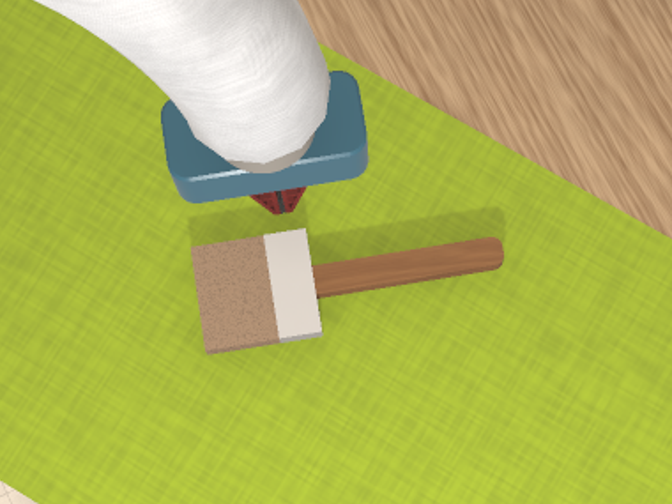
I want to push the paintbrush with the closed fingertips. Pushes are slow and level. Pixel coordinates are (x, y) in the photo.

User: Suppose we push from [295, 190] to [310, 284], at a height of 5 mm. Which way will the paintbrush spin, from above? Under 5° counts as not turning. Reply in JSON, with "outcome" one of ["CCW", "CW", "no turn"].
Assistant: {"outcome": "no turn"}
